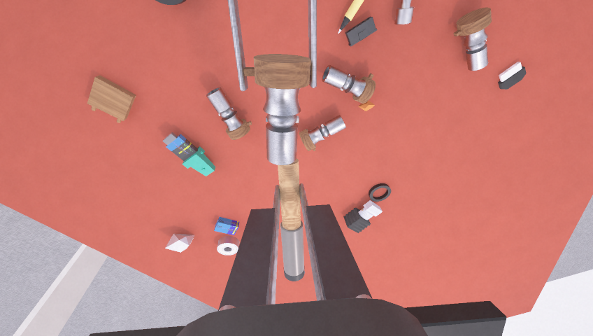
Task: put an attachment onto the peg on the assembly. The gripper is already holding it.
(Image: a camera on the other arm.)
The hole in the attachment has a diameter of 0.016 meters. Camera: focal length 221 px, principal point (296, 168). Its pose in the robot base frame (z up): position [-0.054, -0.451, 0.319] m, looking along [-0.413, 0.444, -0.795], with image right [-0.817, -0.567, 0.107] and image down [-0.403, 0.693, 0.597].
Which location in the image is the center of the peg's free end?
(288, 160)
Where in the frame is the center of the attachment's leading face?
(281, 157)
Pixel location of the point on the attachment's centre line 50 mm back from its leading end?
(282, 86)
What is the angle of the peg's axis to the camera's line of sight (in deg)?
68.0°
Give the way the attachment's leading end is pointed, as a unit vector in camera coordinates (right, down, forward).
[-0.05, 0.83, 0.56]
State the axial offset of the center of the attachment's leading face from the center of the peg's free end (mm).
3.1 mm
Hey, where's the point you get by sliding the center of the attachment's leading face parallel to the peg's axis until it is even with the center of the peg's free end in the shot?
(281, 161)
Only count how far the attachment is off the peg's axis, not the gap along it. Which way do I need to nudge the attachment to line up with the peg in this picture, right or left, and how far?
Right, 4.4 mm
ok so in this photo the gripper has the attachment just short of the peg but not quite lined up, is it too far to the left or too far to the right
too far to the left
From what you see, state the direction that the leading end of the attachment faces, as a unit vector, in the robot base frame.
[-0.53, 0.85, 0.04]
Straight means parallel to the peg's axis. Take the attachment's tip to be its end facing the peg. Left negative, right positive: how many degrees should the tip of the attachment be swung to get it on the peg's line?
4.0°
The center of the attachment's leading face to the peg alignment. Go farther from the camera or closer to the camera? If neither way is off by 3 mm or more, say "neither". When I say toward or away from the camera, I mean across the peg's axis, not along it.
neither
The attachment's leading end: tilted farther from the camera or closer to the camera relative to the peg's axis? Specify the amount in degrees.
Farther, 10.6°
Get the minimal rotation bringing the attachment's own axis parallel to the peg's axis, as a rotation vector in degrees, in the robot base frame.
[9, 6, 4]
